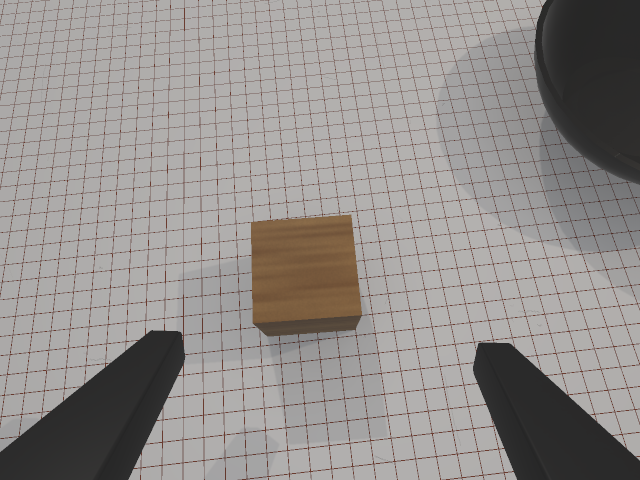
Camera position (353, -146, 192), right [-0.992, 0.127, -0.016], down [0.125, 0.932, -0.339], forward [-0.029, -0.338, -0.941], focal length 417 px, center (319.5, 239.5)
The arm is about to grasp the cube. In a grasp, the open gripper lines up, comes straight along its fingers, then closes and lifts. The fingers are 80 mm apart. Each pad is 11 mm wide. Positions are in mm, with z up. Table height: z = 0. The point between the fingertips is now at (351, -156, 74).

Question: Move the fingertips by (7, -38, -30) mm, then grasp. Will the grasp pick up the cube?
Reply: No.

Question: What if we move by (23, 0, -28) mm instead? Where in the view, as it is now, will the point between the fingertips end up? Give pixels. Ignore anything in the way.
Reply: (260, 366)

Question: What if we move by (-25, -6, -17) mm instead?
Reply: (403, 326)
